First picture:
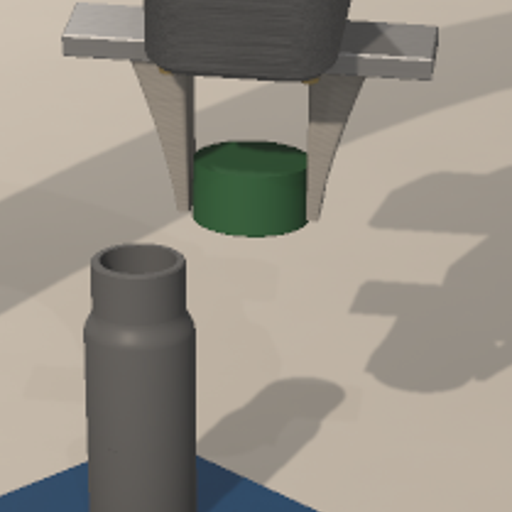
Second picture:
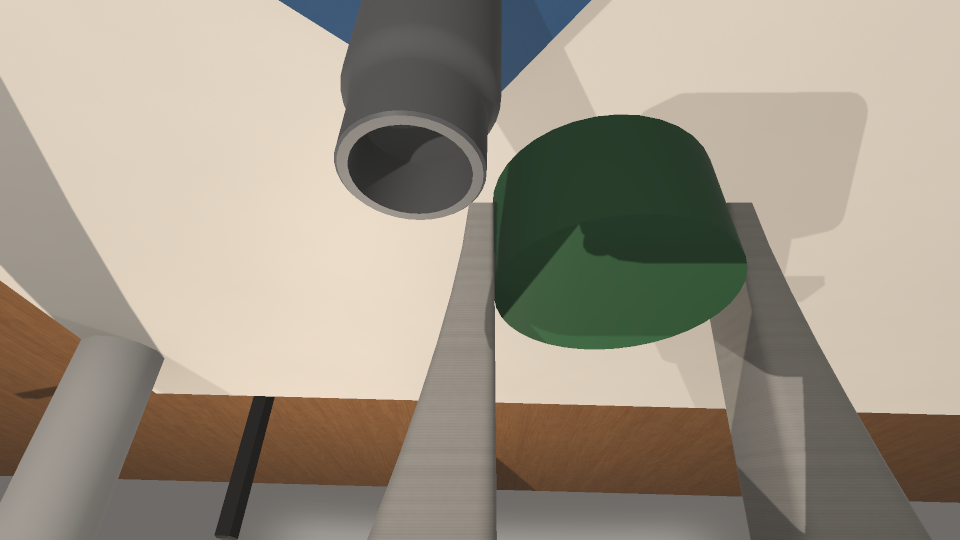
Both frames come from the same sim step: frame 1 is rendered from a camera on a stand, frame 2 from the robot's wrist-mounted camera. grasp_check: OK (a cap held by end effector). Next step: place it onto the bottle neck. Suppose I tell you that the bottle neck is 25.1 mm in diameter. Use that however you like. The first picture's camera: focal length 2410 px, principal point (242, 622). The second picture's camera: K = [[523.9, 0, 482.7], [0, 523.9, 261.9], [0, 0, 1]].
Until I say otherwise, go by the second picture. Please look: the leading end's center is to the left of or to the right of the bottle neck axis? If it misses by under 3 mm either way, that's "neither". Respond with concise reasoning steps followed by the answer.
Leading end at (599, 200), bottle neck at (410, 173)
Gap along the axis ≈ 10.7 mm
Pushed straight on, it lands at (592, 147)
Its miss has a component of 180.9 px right
Scale that way ≈ 6.26 px/mm
Offset = 180.9 / 6.26 = 28.9 mm
Answer: Right

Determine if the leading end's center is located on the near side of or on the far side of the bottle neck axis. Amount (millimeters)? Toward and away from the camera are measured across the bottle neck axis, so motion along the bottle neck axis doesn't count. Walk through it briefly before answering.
The second picture: leading end at (599, 200), bottle neck at (410, 173)
The first picture: leading end at (250, 217), bottle neck at (138, 259)
Let g be the gap along the axis, d the offset away from the second picture's camera, and s the offset to the right in the second picture
s ≈ 28.9 mm
In the second picture it looks -0.7 mm out along the axis: 0.72 g + 0.67 d - 0.16 s = -0.7
In the first picture it looks 10.4 mm out along the axis: 0.93 g - 0.35 d - 0.06 s = 10.4
Solving: g = 10.9 mm, d = -5.8 mm
Answer: Near side, 5.8 mm
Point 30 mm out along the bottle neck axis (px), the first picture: (135, 148)
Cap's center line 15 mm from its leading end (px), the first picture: (252, 161)
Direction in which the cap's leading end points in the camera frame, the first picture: [-0.03, 0.88, 0.48]
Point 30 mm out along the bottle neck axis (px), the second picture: (387, 337)
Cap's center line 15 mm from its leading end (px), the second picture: (614, 288)
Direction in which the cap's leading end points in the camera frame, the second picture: [0.00, -0.81, 0.59]
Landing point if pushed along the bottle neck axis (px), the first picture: (250, 256)

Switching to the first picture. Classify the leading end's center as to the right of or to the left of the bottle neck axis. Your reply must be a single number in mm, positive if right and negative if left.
29.5
